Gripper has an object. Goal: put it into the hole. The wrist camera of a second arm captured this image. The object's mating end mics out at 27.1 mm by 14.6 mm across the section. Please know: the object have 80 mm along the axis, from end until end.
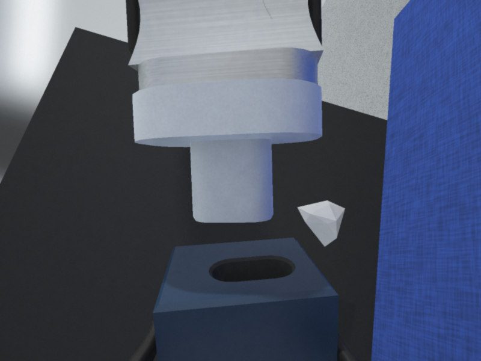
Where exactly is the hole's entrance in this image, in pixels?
x=252, y=267
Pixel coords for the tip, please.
x=233, y=218
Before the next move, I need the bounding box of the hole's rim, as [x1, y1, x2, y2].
[212, 256, 292, 280]
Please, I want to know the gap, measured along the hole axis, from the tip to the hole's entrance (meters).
0.0169 m
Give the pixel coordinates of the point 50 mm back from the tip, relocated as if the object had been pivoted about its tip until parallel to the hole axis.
x=225, y=62
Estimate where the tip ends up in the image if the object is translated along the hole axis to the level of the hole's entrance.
x=235, y=265
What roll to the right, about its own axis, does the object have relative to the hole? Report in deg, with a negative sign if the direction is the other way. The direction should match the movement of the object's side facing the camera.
-12
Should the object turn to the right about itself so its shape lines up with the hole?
Yes
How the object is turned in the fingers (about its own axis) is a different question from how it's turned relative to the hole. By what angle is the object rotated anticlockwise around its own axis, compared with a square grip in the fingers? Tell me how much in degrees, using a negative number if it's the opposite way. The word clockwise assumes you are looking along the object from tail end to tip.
-12
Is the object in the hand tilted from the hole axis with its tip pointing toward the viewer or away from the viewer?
Toward
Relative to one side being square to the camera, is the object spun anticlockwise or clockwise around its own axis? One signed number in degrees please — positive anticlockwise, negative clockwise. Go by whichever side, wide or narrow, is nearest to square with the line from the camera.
-9
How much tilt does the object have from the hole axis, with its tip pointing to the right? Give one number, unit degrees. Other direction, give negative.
-1
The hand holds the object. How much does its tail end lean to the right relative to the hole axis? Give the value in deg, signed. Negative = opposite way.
1
